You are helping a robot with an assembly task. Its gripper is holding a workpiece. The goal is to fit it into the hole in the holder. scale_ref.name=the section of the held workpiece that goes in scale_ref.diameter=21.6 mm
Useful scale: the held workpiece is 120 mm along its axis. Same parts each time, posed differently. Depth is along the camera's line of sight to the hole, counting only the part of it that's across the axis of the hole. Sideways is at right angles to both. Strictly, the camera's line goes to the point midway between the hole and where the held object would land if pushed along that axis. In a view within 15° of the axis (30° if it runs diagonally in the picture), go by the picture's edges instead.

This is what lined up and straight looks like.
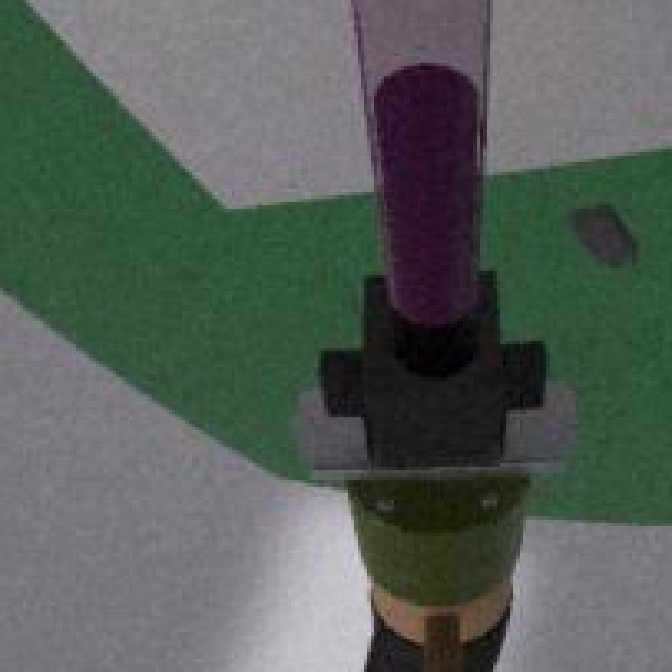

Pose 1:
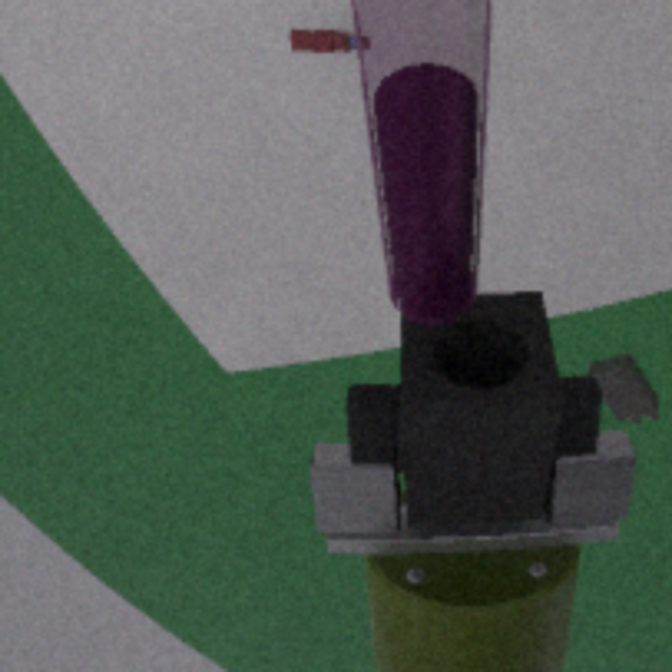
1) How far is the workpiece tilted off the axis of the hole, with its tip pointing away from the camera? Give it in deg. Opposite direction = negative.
18

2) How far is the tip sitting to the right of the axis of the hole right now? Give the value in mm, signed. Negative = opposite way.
-12.0

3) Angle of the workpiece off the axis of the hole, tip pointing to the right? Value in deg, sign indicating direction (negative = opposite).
0
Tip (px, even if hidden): (433, 288)

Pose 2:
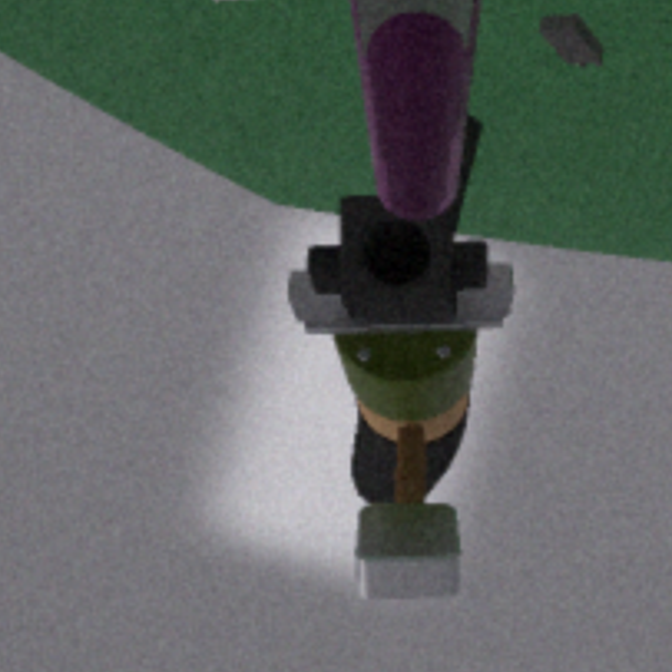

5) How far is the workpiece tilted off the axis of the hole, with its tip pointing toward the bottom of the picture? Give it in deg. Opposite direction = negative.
6

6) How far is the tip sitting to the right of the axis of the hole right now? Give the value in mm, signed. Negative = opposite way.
8.8

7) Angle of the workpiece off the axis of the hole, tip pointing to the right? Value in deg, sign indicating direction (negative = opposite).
-1
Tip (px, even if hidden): (416, 183)

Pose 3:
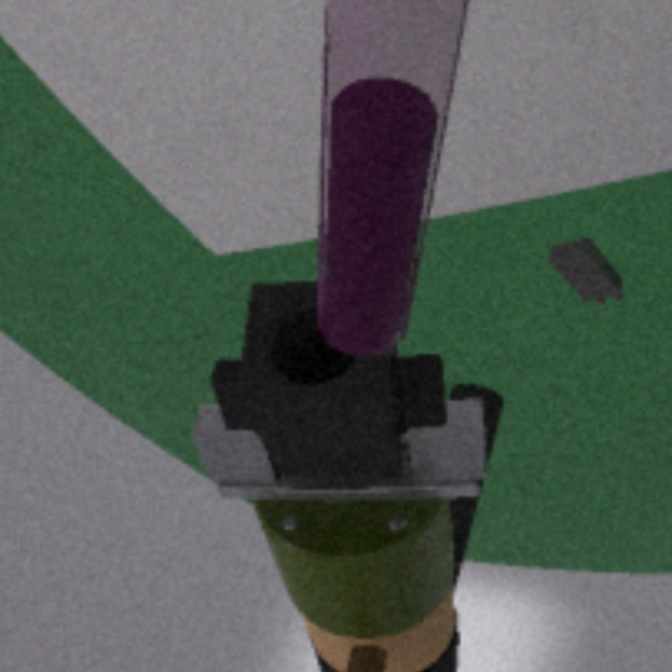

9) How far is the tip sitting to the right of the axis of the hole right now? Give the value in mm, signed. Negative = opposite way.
13.6

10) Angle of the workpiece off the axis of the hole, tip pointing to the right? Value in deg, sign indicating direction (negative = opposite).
-10
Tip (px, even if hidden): (363, 319)

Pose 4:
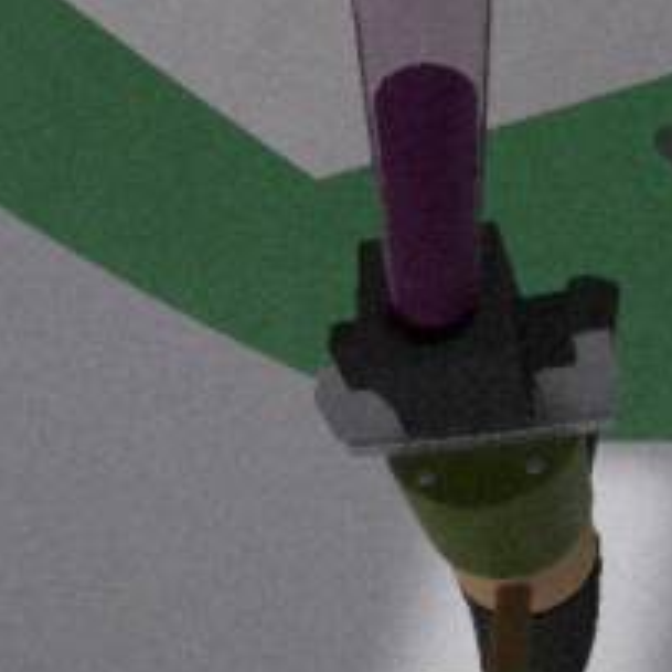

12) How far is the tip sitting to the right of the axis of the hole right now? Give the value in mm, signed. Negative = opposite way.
2.0

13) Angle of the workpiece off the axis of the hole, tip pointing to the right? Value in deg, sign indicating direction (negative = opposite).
-13
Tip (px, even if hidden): (433, 288)

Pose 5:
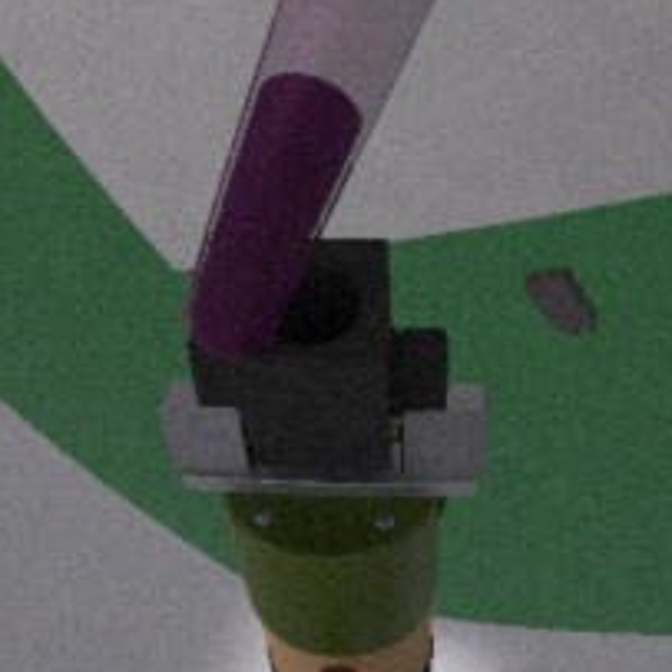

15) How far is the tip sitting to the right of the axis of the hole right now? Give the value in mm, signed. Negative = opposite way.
-19.9

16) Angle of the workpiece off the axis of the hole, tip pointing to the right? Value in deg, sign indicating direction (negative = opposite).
-21
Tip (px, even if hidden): (228, 321)

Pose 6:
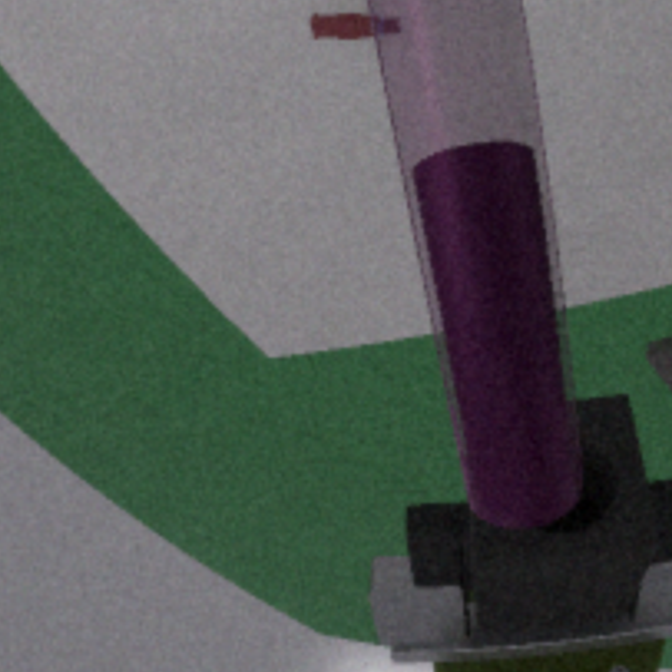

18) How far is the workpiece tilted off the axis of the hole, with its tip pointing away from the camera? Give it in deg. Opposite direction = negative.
-20

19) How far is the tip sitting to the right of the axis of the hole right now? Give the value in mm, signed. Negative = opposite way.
-6.9

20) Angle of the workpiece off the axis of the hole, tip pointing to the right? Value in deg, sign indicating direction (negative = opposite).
9
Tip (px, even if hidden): (525, 491)

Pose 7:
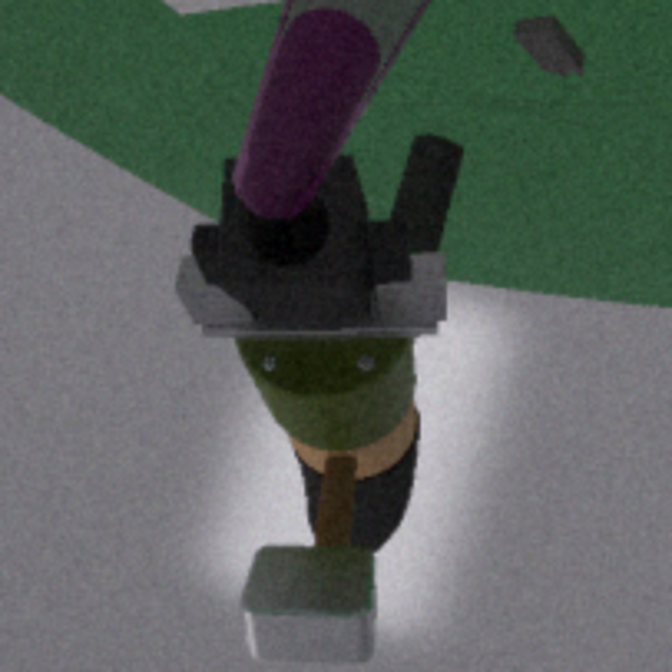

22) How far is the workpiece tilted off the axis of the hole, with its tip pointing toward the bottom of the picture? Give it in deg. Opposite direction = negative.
2

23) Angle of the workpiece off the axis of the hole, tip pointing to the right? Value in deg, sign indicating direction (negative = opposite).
-21
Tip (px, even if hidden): (274, 180)
